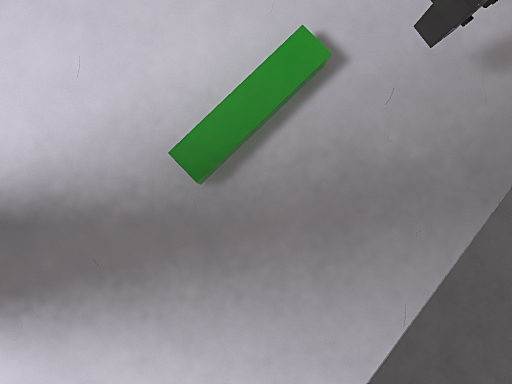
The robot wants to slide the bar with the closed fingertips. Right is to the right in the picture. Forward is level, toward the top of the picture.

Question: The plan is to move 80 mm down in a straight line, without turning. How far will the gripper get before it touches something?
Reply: About 64 mm
